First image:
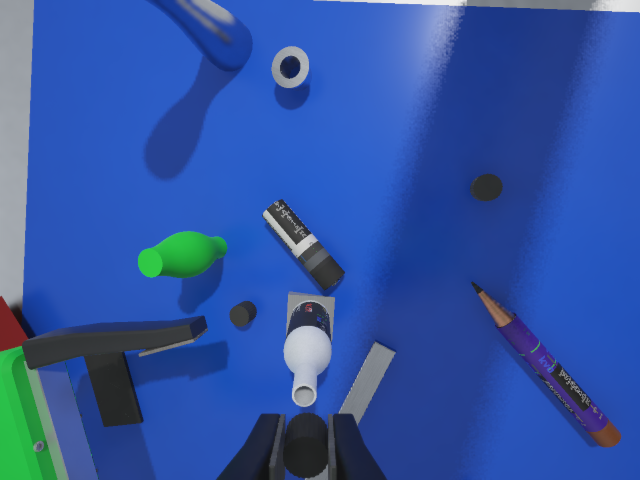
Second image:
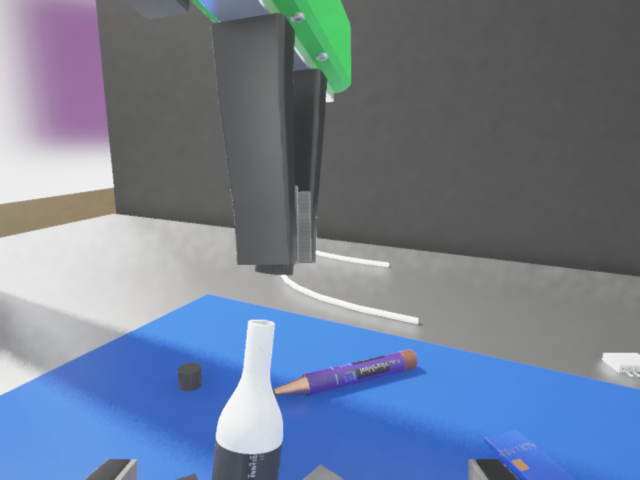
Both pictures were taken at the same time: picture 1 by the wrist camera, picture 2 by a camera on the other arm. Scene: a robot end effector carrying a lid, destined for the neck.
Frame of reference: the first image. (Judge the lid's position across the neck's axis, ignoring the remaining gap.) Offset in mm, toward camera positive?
-2.0 mm
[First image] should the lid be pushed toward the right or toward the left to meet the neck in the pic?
toward the left
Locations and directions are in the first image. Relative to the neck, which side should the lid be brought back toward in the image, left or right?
Left
